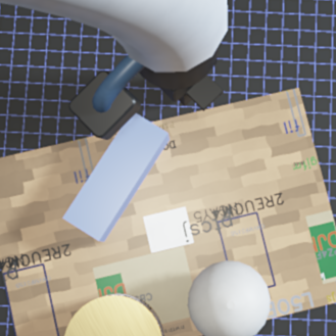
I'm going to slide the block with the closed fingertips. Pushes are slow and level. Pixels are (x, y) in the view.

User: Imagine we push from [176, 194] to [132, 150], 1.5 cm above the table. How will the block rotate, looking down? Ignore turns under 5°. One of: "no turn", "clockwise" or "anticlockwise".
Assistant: anticlockwise
